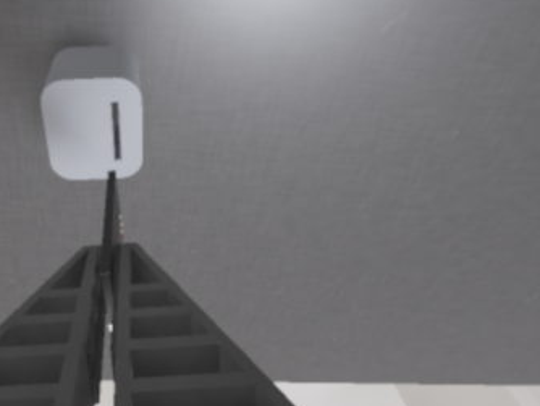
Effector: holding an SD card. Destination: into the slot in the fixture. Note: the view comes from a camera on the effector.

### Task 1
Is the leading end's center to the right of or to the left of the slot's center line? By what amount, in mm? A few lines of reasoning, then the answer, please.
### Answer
Leading end at [115, 202], slot at [116, 132]
Gap along the axis ≈ 40.2 mm
Pushed straight in, it lands at [115, 128]
Its miss has a component of 0.5 px to the left
Scale that way ≈ 2.76 px/mm
Offset = 0.5 / 2.76 = 0.2 mm
Answer: Left, 0.2 mm

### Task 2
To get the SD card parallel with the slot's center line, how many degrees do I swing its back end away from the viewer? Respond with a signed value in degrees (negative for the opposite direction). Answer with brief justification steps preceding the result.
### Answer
If it were straight, the SD card would be seen about 41° from end-on
It's seen about 45° from end-on
Its back end leans 45 - 41 = 4° away from the viewer, so its leading end points toward the viewer
Answer: -4
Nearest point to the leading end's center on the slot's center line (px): [116, 207]
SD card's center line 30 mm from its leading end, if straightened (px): [115, 294]
